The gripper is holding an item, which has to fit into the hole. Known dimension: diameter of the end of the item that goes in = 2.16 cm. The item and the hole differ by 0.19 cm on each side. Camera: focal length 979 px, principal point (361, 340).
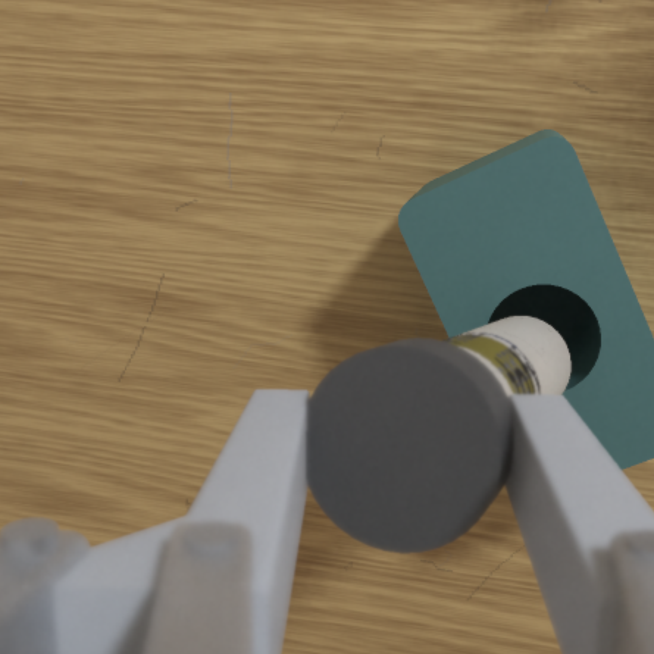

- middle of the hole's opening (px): (542, 340)
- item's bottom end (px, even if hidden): (521, 364)
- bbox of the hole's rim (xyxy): [485, 284, 601, 395]
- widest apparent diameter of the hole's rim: 116 px
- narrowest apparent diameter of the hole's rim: 110 px
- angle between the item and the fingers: 20°
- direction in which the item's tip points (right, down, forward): [0.31, -0.08, 0.95]
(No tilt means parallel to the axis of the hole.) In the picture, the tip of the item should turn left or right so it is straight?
left
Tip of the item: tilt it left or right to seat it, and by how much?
Left by 9°
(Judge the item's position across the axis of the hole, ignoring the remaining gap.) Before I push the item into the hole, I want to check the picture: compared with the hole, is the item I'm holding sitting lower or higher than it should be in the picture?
lower
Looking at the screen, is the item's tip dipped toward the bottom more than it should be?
Yes
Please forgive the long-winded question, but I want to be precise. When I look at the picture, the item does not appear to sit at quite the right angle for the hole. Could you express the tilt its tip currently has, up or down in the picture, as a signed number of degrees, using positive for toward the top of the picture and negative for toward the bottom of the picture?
-9°
